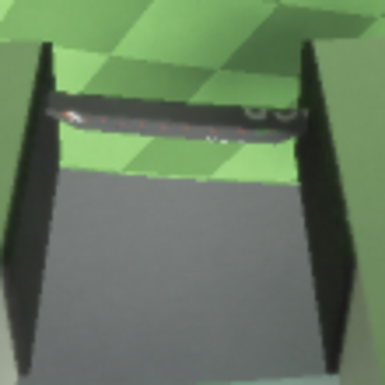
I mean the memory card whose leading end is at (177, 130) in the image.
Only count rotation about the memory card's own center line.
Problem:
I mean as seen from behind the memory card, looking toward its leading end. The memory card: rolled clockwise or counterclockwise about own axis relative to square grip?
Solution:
Clockwise

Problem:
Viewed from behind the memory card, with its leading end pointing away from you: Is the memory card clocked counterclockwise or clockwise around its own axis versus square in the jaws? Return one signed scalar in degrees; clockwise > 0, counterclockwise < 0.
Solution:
5

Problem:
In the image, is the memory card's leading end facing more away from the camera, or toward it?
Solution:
Away

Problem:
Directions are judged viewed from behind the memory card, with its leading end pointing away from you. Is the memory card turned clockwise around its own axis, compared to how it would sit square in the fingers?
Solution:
Yes

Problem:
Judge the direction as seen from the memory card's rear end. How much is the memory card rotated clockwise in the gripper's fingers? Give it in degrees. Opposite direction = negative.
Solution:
5
